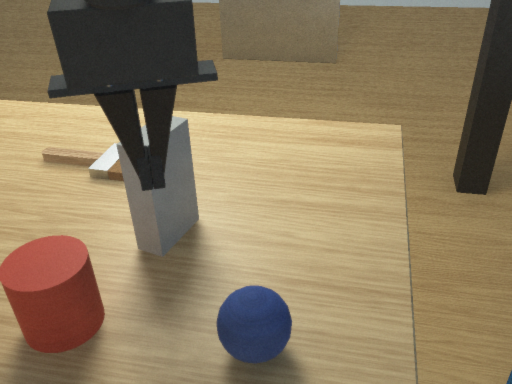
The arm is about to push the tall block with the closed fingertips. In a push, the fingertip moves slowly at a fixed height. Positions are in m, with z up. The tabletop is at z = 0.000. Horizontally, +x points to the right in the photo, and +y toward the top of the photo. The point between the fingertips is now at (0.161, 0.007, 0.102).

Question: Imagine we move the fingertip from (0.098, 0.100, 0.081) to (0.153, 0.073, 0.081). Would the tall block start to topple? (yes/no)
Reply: yes
